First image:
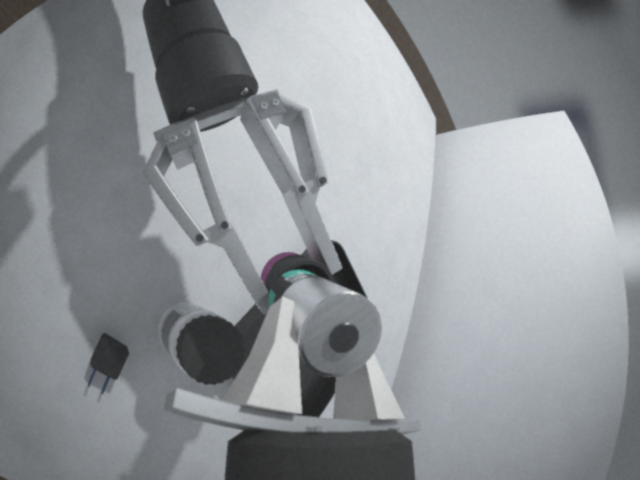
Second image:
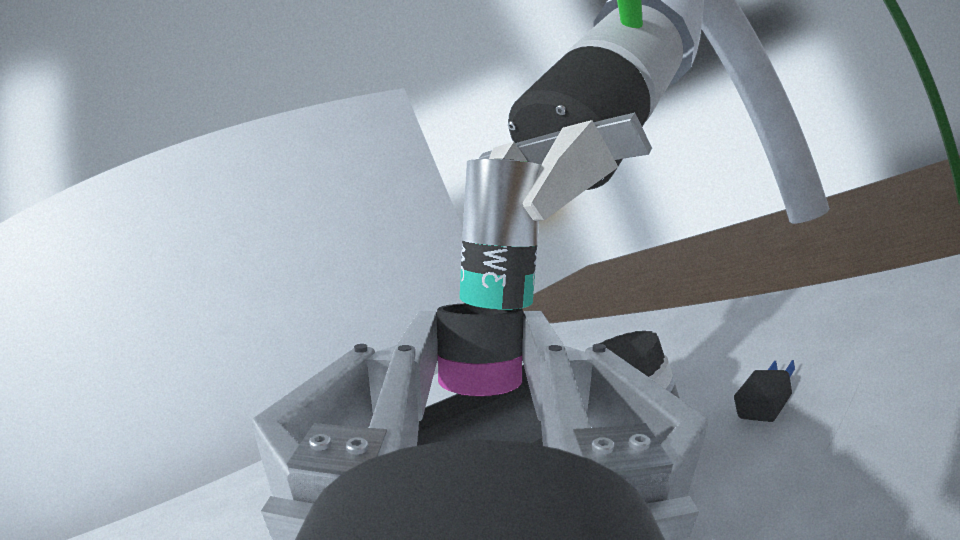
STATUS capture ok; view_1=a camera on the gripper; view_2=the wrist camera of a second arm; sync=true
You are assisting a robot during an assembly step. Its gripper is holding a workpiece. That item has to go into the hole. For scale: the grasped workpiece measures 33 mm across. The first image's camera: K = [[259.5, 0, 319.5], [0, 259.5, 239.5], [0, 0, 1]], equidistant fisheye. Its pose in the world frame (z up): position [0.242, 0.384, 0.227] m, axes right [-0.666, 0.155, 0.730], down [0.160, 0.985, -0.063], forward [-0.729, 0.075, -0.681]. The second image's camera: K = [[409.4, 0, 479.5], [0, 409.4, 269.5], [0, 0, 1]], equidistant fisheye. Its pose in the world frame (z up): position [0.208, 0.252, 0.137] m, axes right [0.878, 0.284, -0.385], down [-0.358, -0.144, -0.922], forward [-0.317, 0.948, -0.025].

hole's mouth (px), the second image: (480, 308)
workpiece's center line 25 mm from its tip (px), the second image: (499, 244)
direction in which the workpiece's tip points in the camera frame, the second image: [-0.06, 0.98, 0.16]
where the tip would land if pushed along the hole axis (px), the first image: (294, 296)
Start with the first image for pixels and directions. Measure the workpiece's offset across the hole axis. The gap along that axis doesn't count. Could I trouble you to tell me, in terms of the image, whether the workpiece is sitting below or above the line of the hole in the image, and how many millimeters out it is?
Below, 1.8 mm
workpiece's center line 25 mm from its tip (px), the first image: (311, 310)
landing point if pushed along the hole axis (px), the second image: (496, 308)
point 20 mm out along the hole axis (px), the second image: (480, 264)
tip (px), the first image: (297, 298)
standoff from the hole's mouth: 3.9 mm
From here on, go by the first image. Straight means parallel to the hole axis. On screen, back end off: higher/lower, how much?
Higher, 4°
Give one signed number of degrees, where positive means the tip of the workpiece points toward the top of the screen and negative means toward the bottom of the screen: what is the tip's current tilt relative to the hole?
-4
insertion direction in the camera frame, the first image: [-0.44, -0.09, 0.89]
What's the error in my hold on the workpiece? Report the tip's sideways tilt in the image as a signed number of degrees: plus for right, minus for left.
6°
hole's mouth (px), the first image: (306, 292)
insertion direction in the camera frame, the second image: [0.00, 1.00, 0.06]
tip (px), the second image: (496, 300)
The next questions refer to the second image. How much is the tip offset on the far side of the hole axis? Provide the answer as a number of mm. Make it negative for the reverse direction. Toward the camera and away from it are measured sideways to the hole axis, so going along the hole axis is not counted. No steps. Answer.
-1.1
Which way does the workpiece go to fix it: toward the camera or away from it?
Away from the camera, 1.1 mm.
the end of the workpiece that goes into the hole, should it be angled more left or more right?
right
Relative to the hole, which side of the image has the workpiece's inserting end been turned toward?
Left
